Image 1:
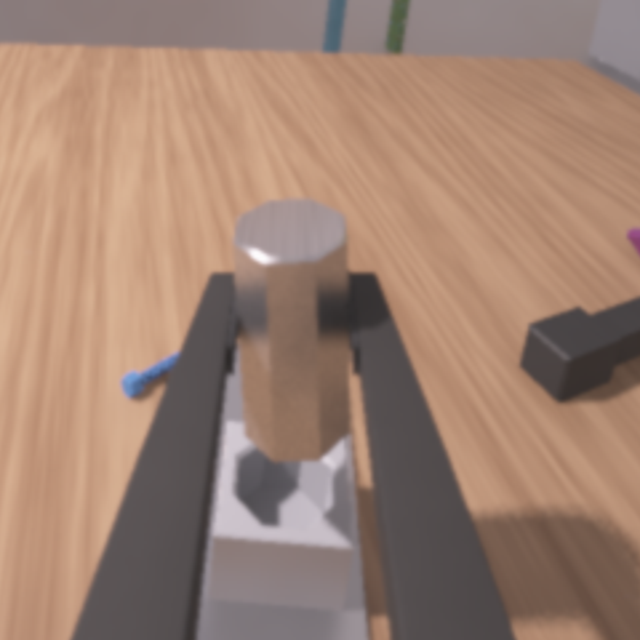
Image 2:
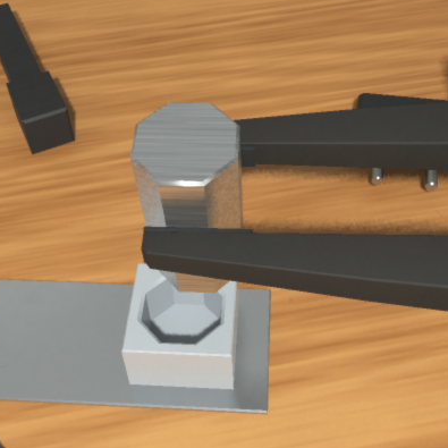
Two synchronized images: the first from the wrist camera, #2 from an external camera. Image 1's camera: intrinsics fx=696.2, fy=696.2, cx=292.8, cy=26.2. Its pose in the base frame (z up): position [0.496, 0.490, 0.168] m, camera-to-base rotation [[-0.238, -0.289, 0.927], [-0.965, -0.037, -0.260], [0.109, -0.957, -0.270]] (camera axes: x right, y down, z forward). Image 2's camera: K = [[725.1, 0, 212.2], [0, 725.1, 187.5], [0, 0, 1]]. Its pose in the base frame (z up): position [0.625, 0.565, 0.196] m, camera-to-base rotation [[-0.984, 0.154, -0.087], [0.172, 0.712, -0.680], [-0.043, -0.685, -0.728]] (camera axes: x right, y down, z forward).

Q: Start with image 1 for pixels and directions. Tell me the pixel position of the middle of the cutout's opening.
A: [285, 478]

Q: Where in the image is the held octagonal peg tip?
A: [297, 419]

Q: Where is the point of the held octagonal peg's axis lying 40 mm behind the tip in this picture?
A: [291, 262]

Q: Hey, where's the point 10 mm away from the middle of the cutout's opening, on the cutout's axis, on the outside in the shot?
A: [289, 445]

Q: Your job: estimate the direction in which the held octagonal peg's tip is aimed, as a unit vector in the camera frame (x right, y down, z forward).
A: [0.03, 0.96, 0.27]

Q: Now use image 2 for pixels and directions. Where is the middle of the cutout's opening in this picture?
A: [182, 306]

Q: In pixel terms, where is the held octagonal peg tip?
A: [200, 255]

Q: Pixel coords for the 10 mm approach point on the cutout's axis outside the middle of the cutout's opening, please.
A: [179, 286]

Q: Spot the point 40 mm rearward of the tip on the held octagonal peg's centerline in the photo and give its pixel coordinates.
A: [188, 164]

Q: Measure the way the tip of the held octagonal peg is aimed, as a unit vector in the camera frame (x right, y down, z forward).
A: [0.05, 0.58, 0.81]

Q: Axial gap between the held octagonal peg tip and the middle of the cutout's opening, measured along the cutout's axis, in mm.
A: 24.5 mm

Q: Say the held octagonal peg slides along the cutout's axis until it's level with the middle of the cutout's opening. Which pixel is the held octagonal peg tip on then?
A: [205, 307]

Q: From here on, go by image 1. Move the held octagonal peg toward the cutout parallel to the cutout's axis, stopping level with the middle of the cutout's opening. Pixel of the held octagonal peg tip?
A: [285, 504]

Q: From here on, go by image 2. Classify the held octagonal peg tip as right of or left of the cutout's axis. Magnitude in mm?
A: right, 6.7 mm

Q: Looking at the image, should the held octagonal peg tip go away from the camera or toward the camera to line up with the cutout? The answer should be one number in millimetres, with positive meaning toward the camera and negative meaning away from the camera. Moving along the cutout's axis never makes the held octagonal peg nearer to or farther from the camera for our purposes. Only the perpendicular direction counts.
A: -1.1

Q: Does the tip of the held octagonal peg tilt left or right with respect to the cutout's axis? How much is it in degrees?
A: right, 1°

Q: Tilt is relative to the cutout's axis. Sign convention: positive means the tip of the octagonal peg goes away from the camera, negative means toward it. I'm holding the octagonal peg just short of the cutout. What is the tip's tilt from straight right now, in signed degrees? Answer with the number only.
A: 8

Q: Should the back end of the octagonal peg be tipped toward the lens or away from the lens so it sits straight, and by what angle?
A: Away from the lens, 8°

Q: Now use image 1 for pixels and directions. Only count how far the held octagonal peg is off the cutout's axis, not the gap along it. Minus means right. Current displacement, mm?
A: -0.8 mm

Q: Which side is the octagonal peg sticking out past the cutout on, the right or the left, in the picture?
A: right

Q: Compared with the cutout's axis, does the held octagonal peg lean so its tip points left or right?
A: right
